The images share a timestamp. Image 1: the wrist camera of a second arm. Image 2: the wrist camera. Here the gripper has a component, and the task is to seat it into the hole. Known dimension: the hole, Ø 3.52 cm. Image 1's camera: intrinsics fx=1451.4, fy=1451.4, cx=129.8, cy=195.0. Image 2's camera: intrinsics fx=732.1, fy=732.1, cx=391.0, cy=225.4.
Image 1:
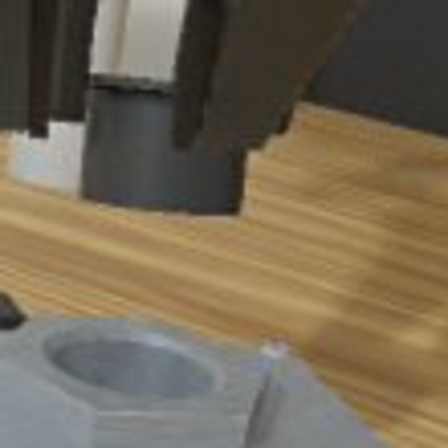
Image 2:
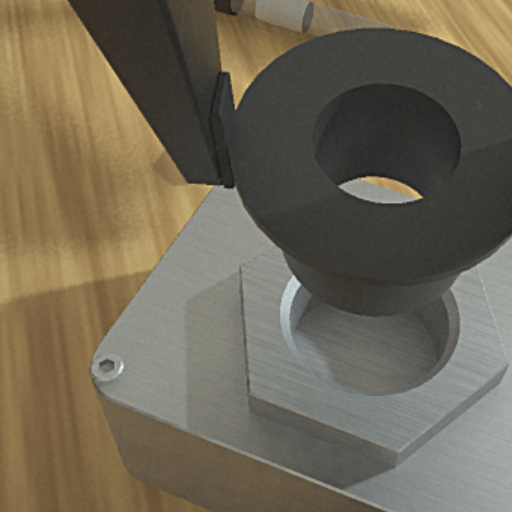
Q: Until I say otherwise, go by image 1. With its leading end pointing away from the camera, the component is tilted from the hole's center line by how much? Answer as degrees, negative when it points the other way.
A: -9

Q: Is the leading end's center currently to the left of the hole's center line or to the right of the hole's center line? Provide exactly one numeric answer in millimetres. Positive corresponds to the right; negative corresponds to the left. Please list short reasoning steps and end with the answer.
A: Leading end at (159, 204), hole at (134, 360)
Gap along the axis ≈ 33.1 mm
Pushed straight in, it lands at (134, 353)
Its miss has a component of 1.9 px to the left
Scale that way ≈ 4.72 px/mm
Offset = 1.9 / 4.72 = 0.4 mm
=> -0.4

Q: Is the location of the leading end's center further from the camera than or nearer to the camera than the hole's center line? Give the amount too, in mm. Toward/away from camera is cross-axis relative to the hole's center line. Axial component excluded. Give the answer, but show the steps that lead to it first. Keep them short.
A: Image 1: leading end at (159, 204), hole at (134, 360)
Image 2: leading end at (375, 228), hole at (371, 313)
Let g be the gap along the axis, d the offset away from image 1's camera, and s the offset to the right in image 1
s ≈ -0.4 mm
In image 1 it looks 32.7 mm out along the axis: 0.94 g + 0.34 d = 32.7
In image 2 it looks 15.0 mm out along the axis: 0.56 g - 0.71 d + 0.43 s = 15.0
Solving: g = 33.1 mm, d = 4.7 mm
=> 4.7 mm further

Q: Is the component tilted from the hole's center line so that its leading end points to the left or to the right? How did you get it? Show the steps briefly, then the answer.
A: Leading end at (159, 204)
20 mm back along its center line: (169, 108)
If it were straight, that would be at (176, 111)
The difference has a component of 7.2 px to the left
At about 4.86 px/mm, that's 7.2 / 4.86 = 1.5 mm
Its rear end leans asin(1.5 / 20) = 4° that way, so its leading end points to the right
=> right
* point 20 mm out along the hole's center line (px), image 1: (150, 270)
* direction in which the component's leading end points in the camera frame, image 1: [-0.09, 0.99, 0.08]
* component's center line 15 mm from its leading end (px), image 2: (381, 181)
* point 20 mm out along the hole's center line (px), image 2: (381, 257)
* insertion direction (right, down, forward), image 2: [-0.12, 0.64, 0.76]
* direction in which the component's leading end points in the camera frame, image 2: [-0.08, 0.51, 0.86]
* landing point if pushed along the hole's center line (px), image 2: (358, 327)
